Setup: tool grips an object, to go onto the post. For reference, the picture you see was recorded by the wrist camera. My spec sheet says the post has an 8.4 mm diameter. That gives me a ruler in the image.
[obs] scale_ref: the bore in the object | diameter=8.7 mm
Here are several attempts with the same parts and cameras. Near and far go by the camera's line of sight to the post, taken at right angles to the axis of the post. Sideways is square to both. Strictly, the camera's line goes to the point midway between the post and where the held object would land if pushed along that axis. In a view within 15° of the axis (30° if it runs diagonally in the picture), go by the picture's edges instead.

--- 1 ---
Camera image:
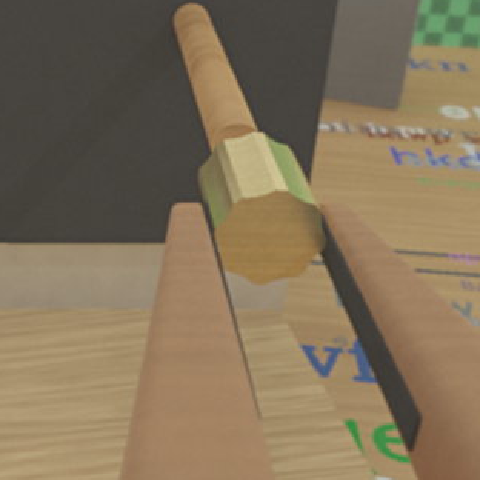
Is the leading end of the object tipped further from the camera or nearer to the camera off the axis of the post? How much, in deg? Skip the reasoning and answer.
0.0°
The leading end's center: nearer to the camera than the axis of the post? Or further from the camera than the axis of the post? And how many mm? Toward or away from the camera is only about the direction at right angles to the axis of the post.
0 mm
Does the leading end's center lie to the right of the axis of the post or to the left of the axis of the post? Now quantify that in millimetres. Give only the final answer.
0 mm
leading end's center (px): (247, 176)
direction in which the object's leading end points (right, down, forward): [-0.01, -0.47, 0.88]
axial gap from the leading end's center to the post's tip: 11 mm

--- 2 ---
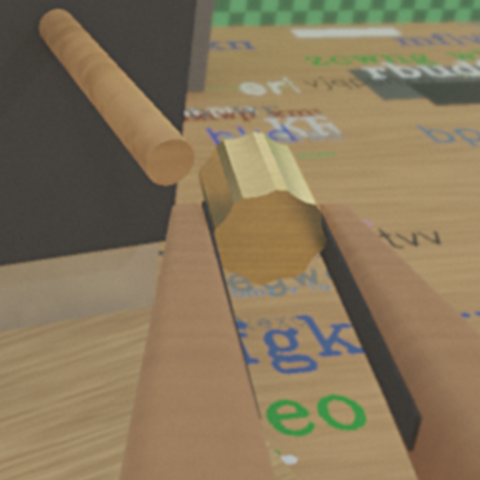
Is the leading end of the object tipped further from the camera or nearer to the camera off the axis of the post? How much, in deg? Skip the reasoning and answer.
further, 12.2°
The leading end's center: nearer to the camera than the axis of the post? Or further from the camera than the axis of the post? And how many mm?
further, 7 mm
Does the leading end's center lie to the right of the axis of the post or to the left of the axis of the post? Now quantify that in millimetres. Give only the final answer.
right, 7 mm
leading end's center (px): (247, 176)
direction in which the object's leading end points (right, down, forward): [-0.01, -0.47, 0.88]
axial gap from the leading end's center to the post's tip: 7 mm

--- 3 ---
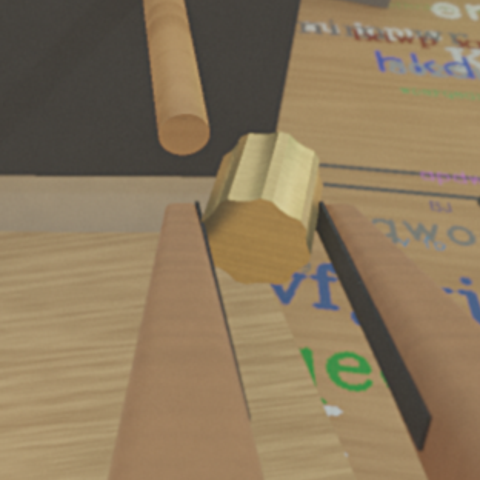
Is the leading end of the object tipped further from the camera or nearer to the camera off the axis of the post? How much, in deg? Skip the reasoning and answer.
further, 8.9°
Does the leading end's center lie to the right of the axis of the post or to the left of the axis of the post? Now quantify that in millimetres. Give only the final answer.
right, 12 mm
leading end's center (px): (272, 173)
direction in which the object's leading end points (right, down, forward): [0.32, -0.54, 0.78]
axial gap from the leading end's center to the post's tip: 10 mm

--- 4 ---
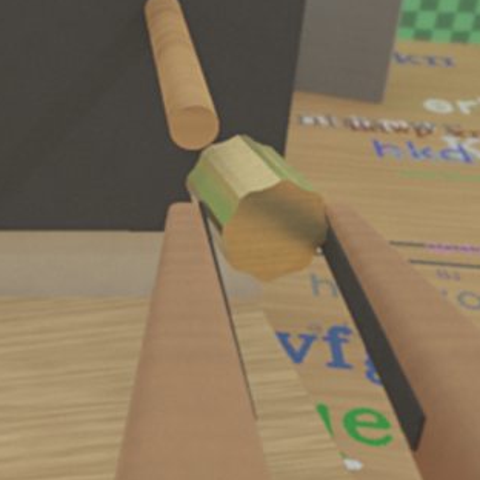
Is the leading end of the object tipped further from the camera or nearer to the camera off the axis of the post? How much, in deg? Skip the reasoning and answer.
further, 2.3°
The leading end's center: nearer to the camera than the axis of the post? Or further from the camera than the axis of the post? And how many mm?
further, 4 mm
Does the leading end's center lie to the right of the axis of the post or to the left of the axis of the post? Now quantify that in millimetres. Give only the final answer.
right, 4 mm
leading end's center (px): (233, 181)
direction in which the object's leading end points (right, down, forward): [-0.17, -0.37, 0.91]
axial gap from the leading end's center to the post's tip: 14 mm
